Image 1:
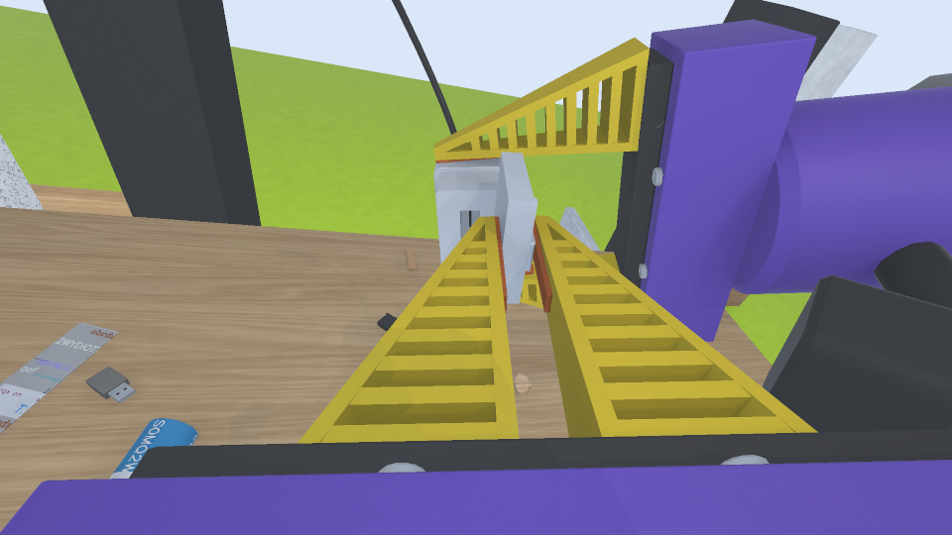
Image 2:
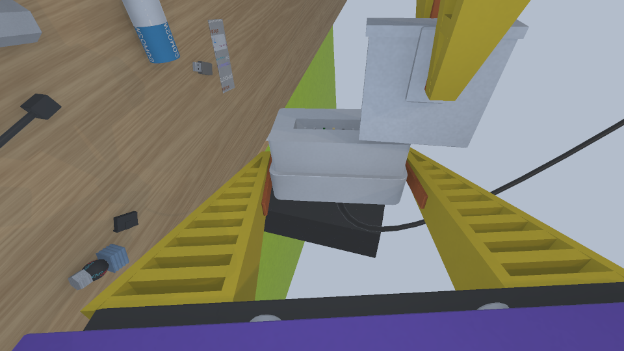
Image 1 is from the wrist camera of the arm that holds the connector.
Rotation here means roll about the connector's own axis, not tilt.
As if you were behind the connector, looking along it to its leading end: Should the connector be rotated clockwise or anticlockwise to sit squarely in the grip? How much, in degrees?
4° anticlockwise

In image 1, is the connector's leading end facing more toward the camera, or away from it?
away

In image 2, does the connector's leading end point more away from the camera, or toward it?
away

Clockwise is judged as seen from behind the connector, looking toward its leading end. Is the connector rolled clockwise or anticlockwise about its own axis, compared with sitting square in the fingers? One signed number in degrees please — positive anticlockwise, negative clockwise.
-4

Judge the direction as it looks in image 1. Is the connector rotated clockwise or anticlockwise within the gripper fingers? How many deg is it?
4° clockwise

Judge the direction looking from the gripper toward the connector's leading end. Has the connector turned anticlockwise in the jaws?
no
